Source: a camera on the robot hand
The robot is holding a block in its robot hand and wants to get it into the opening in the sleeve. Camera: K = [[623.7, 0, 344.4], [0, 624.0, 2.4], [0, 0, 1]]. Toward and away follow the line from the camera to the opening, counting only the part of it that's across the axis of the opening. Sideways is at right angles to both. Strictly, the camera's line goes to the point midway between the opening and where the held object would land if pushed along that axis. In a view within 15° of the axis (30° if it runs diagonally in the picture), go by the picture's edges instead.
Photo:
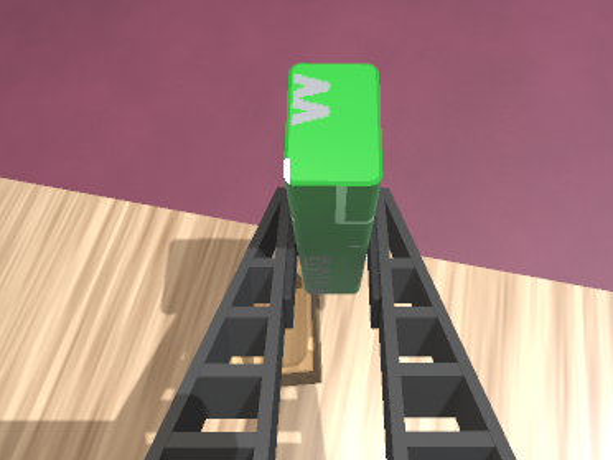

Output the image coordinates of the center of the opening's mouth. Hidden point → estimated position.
(271, 316)
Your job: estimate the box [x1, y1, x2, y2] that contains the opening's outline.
[239, 269, 303, 366]
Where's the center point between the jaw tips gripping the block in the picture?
(332, 203)
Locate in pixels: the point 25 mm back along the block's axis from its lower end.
(332, 227)
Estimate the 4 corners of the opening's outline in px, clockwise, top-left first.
(242, 275), (301, 269), (303, 360), (239, 366)
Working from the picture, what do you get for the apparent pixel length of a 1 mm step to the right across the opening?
4.1
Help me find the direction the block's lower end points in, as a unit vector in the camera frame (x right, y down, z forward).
[-0.02, 0.57, 0.82]
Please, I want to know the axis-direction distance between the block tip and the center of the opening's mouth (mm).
7.5
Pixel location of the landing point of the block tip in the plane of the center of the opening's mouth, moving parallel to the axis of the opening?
(335, 262)
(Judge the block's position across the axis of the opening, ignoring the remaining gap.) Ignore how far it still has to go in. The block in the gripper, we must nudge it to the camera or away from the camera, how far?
To the camera, 2.9 mm.
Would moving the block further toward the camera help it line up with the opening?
Yes
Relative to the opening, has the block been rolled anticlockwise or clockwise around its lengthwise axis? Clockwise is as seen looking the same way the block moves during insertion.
clockwise
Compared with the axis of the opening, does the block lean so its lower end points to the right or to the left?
left
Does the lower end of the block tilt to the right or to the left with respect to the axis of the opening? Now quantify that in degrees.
3 degrees left
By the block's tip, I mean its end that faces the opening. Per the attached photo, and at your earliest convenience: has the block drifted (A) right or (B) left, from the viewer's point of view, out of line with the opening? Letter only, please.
A
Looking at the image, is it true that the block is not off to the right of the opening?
No
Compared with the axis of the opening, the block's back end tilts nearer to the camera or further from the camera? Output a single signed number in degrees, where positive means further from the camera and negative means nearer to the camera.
-7
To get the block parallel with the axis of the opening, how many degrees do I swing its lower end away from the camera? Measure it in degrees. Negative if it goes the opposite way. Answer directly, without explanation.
-7
